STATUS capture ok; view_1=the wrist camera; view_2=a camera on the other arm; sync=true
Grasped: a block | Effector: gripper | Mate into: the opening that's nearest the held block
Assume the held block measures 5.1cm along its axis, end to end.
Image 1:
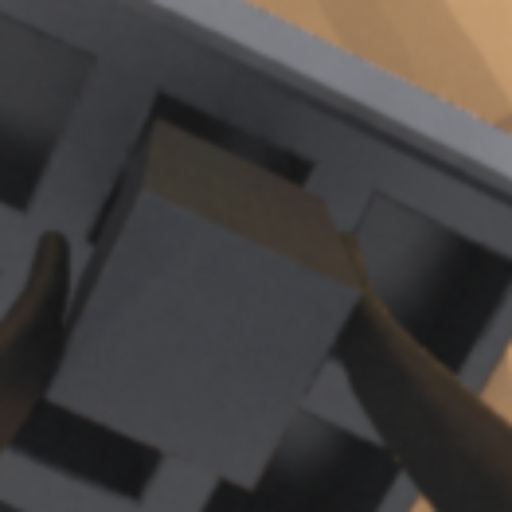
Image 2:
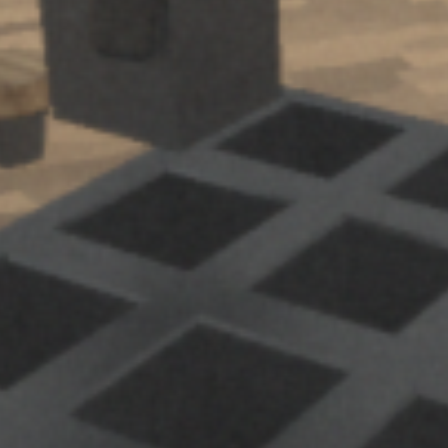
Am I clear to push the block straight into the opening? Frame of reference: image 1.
Yes. It's lined up and straight, so push it straight in.
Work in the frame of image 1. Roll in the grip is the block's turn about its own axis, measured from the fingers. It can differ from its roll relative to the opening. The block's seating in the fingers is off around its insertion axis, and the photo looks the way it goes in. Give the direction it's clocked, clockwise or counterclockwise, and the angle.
clockwise, 26°
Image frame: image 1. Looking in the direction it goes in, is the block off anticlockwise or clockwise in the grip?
clockwise
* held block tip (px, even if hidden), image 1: [199, 238]
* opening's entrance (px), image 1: [199, 205]
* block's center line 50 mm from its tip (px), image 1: [199, 344]
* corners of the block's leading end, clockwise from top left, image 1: [158, 121], [318, 198], [239, 348], [83, 276]
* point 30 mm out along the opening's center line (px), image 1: [200, 251]
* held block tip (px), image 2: [169, 109]
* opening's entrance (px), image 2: [177, 214]
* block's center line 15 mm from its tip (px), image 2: [163, 32]
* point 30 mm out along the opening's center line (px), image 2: [166, 68]
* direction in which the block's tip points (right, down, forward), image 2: [-0.03, 0.92, 0.39]
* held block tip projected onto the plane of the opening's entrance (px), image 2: [177, 214]
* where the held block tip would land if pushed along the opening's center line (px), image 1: [199, 205]
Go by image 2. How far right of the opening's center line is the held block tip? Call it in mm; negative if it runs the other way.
0.1
